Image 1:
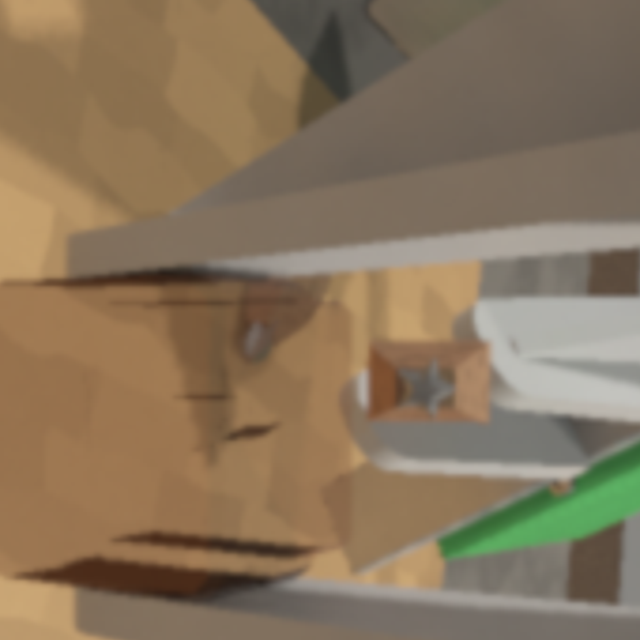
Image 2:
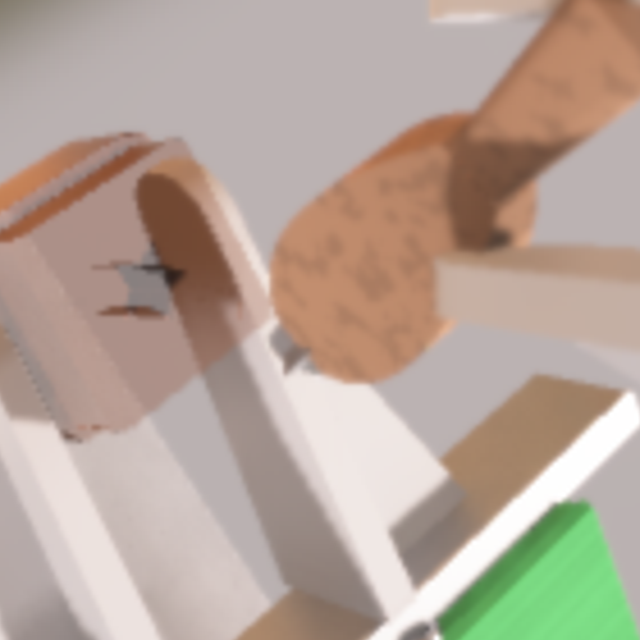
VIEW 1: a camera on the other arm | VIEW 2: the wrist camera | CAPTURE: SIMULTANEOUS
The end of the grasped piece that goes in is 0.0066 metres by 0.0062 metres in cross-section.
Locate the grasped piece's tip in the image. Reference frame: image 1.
(423, 390)
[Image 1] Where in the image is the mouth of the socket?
(245, 421)
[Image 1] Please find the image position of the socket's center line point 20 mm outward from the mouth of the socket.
(345, 414)
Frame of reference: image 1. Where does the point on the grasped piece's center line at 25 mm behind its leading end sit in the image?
(428, 380)
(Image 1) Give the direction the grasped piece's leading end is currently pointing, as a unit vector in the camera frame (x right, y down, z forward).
[-0.22, 0.02, -0.98]
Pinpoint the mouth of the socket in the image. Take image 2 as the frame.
(150, 282)
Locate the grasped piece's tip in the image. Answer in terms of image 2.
(292, 356)
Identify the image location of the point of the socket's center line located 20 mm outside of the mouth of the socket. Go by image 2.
(252, 279)
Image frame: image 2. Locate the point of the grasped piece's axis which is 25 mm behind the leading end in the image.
(387, 263)
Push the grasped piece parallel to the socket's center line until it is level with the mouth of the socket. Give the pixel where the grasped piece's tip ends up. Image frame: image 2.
(162, 351)
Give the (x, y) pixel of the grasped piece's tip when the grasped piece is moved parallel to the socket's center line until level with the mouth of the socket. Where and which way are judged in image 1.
(308, 397)
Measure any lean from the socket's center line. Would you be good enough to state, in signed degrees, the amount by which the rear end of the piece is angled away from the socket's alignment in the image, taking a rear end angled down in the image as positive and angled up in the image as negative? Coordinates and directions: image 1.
-3°
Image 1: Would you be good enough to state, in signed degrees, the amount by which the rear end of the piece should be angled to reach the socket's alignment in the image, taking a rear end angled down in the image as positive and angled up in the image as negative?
+3°
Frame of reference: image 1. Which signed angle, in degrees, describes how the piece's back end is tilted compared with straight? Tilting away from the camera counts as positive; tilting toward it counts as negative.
+24°
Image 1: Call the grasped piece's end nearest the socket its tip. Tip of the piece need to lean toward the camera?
No
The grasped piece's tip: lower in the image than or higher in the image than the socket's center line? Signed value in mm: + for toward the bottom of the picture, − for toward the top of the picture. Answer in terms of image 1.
-1.9
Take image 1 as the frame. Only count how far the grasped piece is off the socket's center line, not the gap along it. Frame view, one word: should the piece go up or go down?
down
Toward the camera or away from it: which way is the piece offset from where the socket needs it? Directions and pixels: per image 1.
Toward
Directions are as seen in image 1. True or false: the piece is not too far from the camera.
True
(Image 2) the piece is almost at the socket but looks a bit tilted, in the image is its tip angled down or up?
its tip is angled down.
